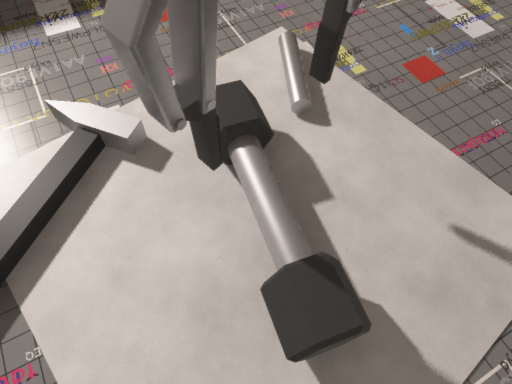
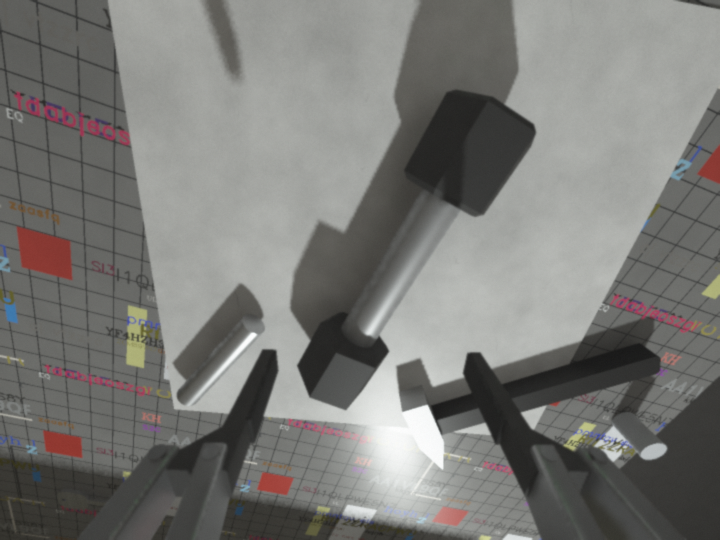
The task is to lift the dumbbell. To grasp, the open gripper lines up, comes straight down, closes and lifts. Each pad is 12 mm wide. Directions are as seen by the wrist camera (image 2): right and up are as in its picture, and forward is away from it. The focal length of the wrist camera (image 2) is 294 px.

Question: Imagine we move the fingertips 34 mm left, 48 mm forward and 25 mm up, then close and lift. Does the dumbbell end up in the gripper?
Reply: No

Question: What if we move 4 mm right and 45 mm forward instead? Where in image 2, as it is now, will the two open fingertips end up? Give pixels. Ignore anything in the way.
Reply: (305, 337) and (444, 339)

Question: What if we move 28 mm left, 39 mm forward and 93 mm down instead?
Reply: (248, 499) and (394, 499)

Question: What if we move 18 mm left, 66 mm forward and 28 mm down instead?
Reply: (278, 371) and (404, 373)

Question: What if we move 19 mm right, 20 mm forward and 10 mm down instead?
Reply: (325, 367) and (486, 369)

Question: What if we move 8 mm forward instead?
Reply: (282, 355) and (458, 357)

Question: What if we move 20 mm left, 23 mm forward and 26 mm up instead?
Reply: (252, 298) and (412, 301)

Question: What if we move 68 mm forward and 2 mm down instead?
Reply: (305, 332) and (429, 334)

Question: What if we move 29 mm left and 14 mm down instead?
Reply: (214, 391) and (401, 393)
